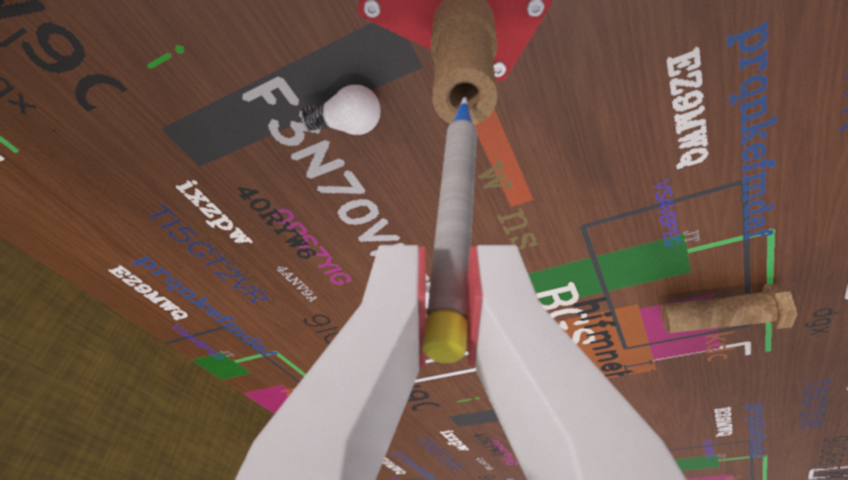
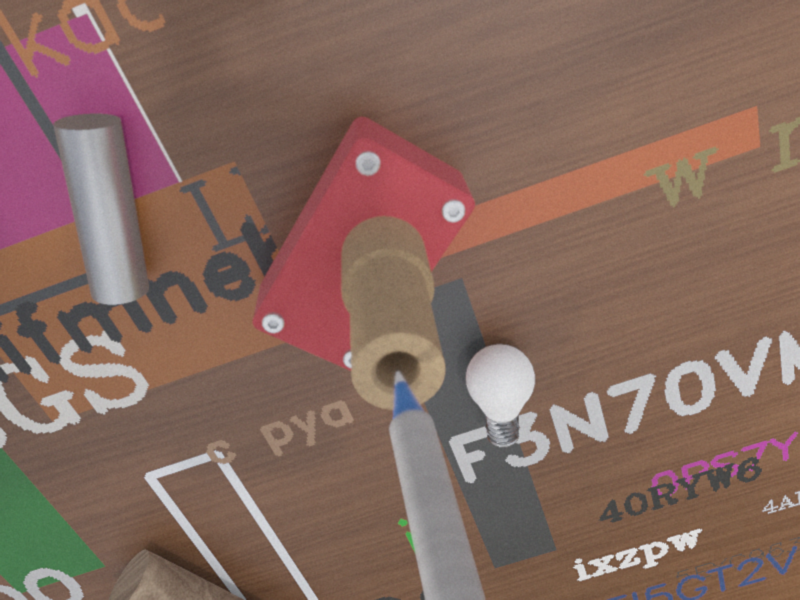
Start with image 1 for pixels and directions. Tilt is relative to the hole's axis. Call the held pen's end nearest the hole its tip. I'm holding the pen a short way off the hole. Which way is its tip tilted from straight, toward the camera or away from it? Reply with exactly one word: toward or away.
toward
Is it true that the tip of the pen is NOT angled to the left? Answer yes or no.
yes
